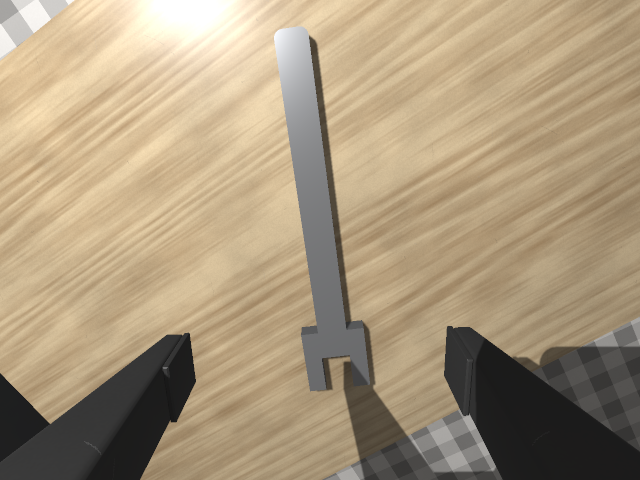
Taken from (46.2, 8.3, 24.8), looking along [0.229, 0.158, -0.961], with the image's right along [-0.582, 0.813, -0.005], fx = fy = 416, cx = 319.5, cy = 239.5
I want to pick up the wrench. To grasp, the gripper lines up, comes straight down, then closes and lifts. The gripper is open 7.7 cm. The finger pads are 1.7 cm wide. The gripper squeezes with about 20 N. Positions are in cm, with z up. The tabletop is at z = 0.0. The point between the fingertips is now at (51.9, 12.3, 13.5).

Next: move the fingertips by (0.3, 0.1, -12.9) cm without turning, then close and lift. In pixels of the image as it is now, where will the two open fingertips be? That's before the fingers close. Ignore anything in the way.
(255, 245) and (382, 241)

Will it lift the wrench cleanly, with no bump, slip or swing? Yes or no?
Yes
